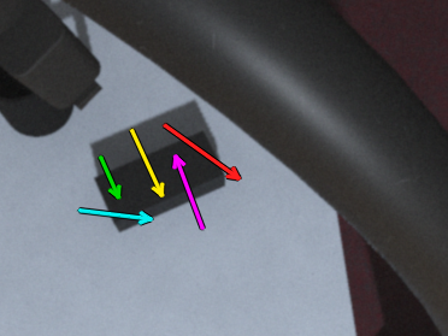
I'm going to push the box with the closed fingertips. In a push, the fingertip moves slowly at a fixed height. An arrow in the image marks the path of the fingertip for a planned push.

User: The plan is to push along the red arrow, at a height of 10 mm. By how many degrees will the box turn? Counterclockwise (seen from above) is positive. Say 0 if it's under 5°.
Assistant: -46

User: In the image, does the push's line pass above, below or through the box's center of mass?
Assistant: Above it

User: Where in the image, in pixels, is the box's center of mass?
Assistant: (161, 182)

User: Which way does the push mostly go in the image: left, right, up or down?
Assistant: right

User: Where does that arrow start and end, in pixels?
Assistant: From (165, 125) to (238, 178)
